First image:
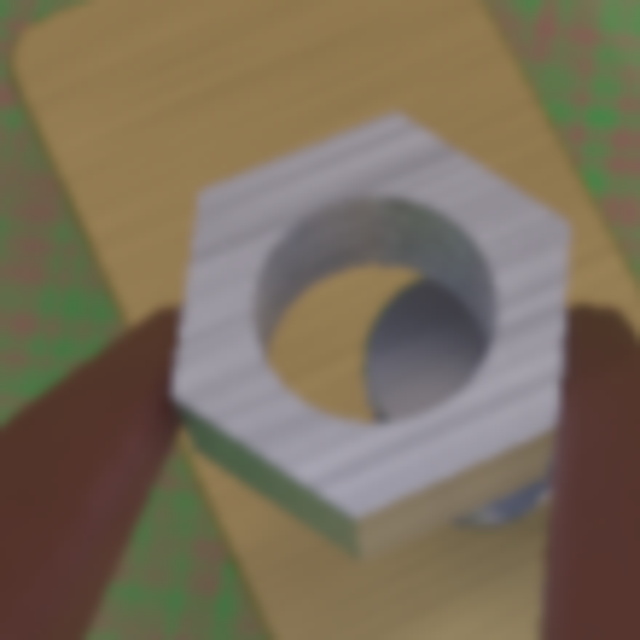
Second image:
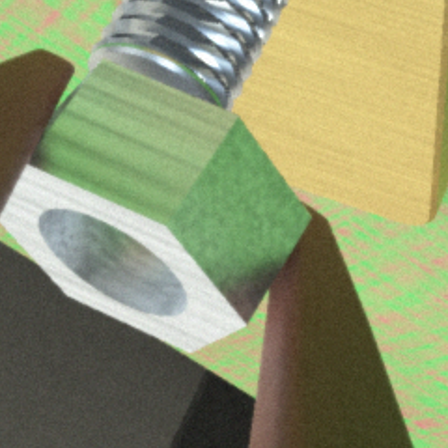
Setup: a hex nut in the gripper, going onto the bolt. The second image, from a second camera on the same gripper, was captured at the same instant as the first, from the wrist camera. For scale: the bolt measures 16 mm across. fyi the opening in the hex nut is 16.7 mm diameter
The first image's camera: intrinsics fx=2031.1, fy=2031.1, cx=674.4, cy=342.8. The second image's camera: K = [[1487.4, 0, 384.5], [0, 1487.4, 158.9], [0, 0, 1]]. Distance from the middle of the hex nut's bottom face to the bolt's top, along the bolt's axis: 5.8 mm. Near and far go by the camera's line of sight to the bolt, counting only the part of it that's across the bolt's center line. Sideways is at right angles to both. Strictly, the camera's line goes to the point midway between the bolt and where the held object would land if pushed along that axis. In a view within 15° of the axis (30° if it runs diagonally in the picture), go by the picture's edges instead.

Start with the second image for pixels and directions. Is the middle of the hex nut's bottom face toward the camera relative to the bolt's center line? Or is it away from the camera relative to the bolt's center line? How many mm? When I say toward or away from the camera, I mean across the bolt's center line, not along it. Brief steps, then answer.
The second image: leading end at (183, 159), bolt at (153, 97)
The first image: leading end at (380, 370), bolt at (460, 357)
Let g be the gap along the axis, d the offset away from the second image's camera, and s the offset to the right in the second image
s ≈ 5.7 mm
In the second image it looks 4.0 mm out along the axis: 0.89 g + 0.46 d - 0.01 s = 4.0
In the first image it looks 0.4 mm out along the axis: 0.33 g + 0.94 d + 0.13 s = 0.4
Solving: g = 5.8 mm, d = -2.4 mm
Final answer: Toward, 2.4 mm

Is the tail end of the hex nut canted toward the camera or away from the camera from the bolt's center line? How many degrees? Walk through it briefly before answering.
Leading end at (183, 159)
10 mm back along its center line: (132, 235)
If it were straight, that would be at (140, 240)
The difference has a component of 0.2 px toward the camera
At about 3.89 px/mm, that's 0.2 / 3.89 = 0.1 mm
Its tail end leans asin(0.1 / 10) = 1° that way, so its leading end points away from the camera
Final answer: Toward, 1°

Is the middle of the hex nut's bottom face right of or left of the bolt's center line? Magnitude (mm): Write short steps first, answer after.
Leading end at (183, 159), bolt at (153, 97)
Gap along the axis ≈ 5.8 mm
Pushed straight on, it lands at (207, 114)
Its miss has a component of 55.7 px right
Scale that way ≈ 9.73 px/mm
Offset = 55.7 / 9.73 = 5.7 mm
Final answer: Right, 5.7 mm

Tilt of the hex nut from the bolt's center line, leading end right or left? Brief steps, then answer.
Leading end at (183, 159)
10 mm back along its center line: (132, 235)
If it were straight, that would be at (140, 240)
The difference has a component of 9.8 px left
At about 10.27 px/mm, that's 9.8 / 10.27 = 1.0 mm
Its tail end leans asin(1.0 / 10) = 6° that way, so its leading end points right
Final answer: Right
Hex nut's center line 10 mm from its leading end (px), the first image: (377, 325)
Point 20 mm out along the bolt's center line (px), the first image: (437, 264)
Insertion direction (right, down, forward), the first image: [-0.02, 0.33, 0.95]
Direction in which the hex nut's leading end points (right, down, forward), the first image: [-0.12, 0.33, 0.94]
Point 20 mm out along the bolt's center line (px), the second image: (64, 256)
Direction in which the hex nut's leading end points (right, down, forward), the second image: [0.44, -0.75, 0.50]
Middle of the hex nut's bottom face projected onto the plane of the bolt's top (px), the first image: (388, 393)
